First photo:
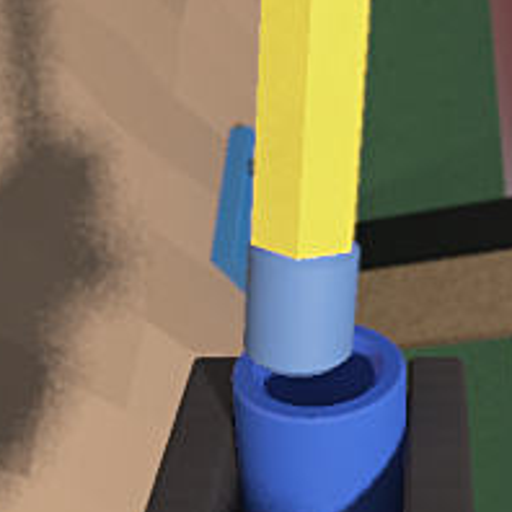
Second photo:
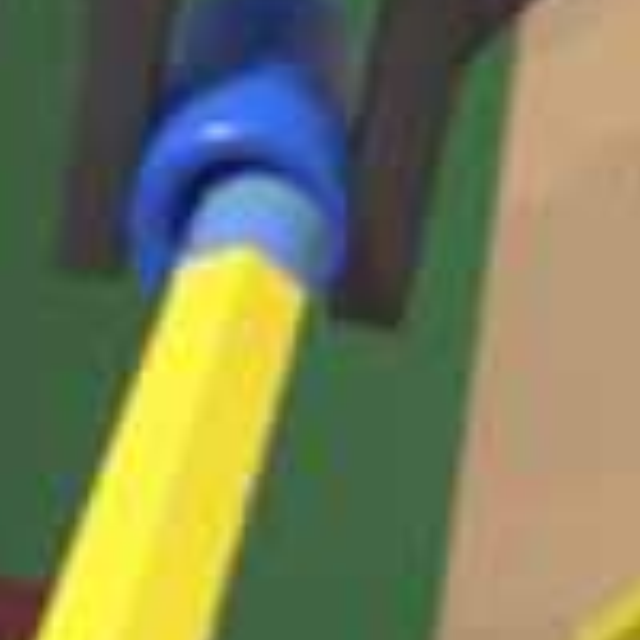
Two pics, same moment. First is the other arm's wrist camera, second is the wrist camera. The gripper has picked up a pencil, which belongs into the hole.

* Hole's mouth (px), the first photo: (318, 365)
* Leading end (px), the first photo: (297, 353)
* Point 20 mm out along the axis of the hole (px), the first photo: (310, 186)
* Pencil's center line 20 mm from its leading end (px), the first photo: (308, 162)
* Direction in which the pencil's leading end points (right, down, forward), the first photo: [-0.07, 0.97, 0.23]
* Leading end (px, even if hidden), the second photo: (263, 231)
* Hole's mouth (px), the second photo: (239, 230)
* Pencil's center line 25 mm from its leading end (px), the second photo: (209, 396)
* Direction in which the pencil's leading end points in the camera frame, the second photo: [0.20, -0.52, 0.83]
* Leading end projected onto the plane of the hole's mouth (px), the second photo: (265, 220)
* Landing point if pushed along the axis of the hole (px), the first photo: (298, 373)
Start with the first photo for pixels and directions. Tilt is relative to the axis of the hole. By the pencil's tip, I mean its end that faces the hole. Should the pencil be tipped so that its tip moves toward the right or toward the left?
Its tip should move toward the right.
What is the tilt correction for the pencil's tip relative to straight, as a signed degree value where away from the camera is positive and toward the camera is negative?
+4.8°
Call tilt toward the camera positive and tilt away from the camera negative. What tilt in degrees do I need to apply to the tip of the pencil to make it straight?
-4.8°
